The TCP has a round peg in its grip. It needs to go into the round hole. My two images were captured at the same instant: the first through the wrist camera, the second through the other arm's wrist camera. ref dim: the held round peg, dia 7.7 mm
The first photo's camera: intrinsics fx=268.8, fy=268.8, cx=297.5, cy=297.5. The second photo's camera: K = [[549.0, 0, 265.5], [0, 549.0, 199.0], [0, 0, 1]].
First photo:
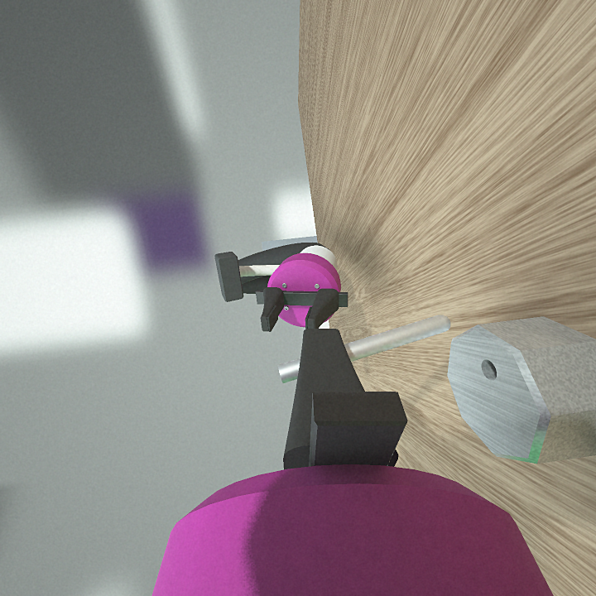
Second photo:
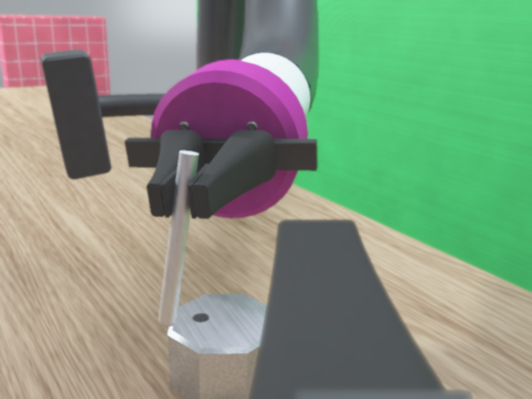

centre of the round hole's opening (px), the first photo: (488, 369)
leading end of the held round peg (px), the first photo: (448, 321)
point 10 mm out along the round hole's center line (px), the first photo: (464, 373)
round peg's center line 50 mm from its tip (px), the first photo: (340, 355)
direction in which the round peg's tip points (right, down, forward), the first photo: [0.96, -0.28, 0.09]
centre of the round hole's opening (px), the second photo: (201, 317)
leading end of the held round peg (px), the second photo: (166, 326)
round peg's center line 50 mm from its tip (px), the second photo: (181, 214)
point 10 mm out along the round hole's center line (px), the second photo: (200, 298)
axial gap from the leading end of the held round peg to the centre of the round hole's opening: 7 mm
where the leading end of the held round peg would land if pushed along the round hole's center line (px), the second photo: (166, 339)
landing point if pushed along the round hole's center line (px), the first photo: (463, 319)
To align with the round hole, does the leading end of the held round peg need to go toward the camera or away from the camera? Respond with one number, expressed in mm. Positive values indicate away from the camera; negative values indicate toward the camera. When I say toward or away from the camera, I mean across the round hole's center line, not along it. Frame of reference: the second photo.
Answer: 16
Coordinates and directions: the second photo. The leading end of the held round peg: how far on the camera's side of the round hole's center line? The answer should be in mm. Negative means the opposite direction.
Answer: 16
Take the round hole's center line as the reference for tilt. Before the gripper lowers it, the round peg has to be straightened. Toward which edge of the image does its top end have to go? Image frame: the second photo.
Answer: Left
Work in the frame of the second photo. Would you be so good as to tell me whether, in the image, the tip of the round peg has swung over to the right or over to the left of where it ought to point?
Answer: It has swung 8° over to the left.
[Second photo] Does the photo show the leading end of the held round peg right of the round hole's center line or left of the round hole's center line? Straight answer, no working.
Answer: left
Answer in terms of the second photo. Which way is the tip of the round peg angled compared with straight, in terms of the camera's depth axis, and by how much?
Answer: Toward the camera, 5°
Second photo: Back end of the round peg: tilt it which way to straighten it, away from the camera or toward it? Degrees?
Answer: Toward the camera, 5°
